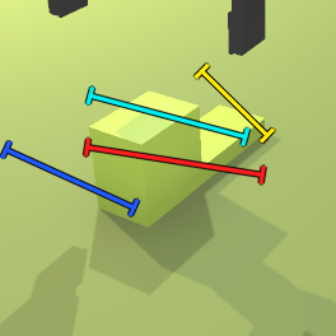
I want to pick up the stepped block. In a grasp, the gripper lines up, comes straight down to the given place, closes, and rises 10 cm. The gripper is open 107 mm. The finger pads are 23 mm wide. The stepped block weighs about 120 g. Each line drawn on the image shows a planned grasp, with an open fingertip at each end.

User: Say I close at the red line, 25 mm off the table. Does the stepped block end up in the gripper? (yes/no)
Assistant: yes
